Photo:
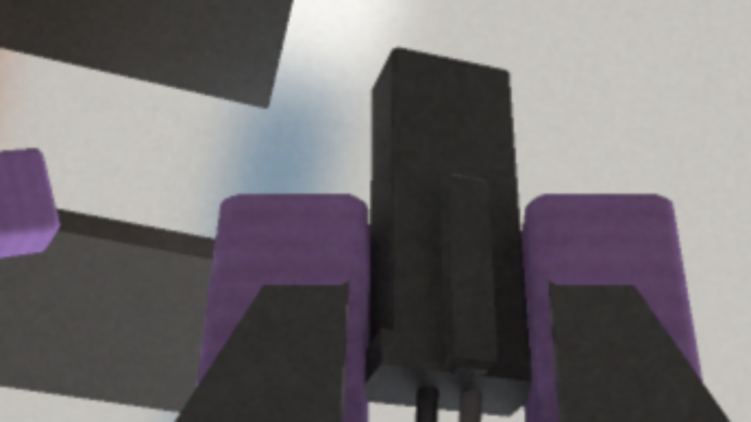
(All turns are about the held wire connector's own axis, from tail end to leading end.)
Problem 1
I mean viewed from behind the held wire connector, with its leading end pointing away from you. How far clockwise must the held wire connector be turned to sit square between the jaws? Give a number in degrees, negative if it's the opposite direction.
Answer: -19.1

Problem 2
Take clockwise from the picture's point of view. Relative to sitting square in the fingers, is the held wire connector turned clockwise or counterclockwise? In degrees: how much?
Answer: Clockwise, 19.1°

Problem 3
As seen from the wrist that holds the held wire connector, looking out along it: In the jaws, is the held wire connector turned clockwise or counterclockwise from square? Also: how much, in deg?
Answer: Clockwise, 19.1°
